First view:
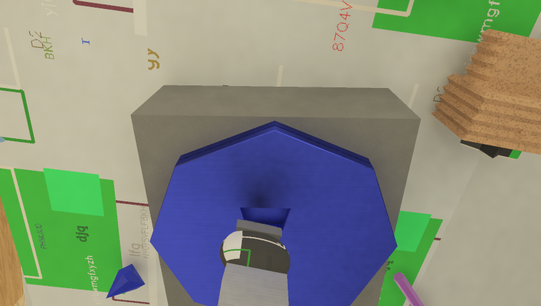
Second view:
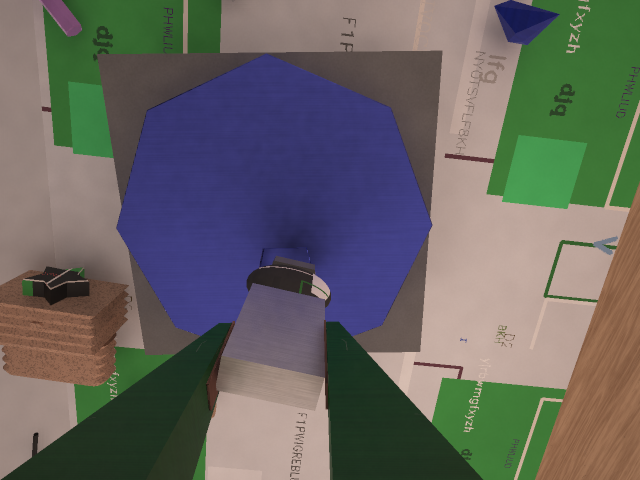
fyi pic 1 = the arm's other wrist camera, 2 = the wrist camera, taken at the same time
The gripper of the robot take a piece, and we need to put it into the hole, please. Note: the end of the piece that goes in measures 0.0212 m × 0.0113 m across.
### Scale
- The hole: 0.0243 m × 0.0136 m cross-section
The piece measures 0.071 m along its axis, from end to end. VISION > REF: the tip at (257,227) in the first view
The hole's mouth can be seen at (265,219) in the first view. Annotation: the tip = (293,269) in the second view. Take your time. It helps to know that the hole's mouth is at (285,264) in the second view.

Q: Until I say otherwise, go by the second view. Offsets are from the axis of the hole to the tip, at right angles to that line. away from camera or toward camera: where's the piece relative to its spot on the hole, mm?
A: toward camera, 1 mm
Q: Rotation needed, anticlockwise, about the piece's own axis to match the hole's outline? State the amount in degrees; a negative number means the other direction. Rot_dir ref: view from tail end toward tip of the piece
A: 14
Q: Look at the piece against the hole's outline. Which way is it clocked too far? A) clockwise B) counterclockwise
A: A
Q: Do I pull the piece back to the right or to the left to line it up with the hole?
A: left
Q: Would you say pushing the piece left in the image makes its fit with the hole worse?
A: No
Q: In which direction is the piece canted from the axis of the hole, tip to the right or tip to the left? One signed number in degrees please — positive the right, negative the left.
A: 1
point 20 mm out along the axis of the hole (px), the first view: (263,248)
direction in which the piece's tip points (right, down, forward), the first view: [0.00, -0.45, 0.89]
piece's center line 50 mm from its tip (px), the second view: (279,335)
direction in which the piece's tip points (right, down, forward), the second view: [0.02, -0.31, 0.95]
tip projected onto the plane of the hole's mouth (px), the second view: (294,264)
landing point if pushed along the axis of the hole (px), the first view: (257,219)
